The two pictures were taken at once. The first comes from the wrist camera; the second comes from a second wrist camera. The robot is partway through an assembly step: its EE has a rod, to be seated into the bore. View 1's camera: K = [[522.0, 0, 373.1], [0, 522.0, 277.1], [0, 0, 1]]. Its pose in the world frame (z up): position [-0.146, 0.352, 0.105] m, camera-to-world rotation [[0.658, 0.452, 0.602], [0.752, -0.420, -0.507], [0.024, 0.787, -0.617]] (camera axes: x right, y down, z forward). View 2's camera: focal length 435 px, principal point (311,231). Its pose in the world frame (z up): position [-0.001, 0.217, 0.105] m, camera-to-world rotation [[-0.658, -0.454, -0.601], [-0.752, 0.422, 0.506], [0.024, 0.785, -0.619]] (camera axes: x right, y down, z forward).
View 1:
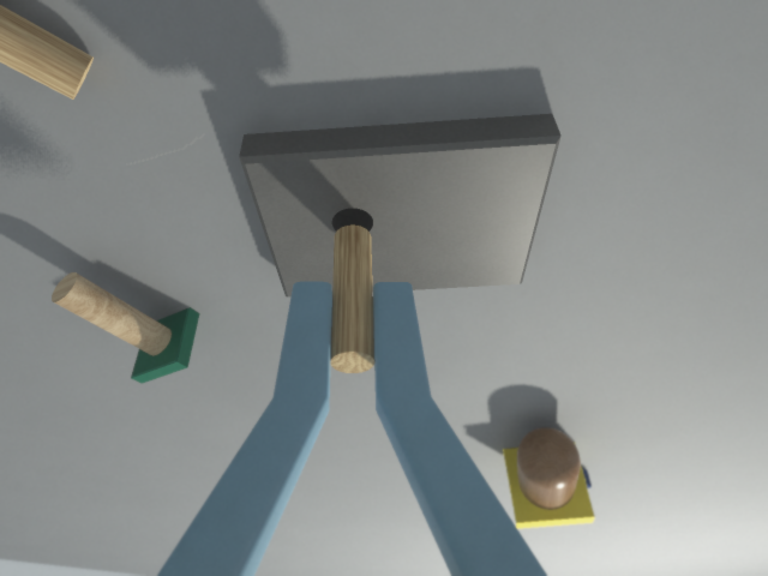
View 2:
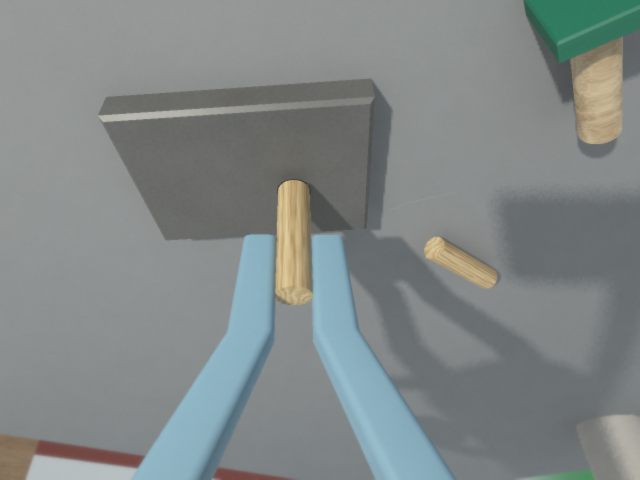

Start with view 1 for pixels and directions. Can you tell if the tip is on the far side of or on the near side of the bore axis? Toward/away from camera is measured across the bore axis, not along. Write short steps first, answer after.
View 1: tip at (352,238), bore at (352,223)
View 2: tip at (293,191), bore at (293,191)
Let g be the gap along the axis, d the offset away from view 1's camera, and s the offset to the right in view 1
s ≈ 0.0 mm
In view 1 it looks 3.9 mm out along the axis: 0.72 g + 0.7 d = 3.9
In view 2 it looks 0.0 mm out along the axis: 0.72 g - 0.69 d = 0.0
Solving: g = 2.7 mm, d = 2.8 mm
Answer: Far side
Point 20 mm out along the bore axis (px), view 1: (352,284)
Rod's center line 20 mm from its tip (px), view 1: (352,300)
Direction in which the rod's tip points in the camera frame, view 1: [-0.02, -0.79, 0.62]
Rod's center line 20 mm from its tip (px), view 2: (293,243)
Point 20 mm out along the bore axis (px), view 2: (293,241)
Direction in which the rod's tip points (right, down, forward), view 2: [-0.02, -0.78, 0.62]
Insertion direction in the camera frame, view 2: [-0.02, -0.78, 0.62]
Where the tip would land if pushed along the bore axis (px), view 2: (293,184)
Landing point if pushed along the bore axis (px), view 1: (352,230)
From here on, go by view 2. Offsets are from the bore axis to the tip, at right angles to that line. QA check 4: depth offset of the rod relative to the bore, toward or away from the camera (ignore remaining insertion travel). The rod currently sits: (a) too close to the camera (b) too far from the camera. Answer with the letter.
a
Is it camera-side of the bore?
Yes.
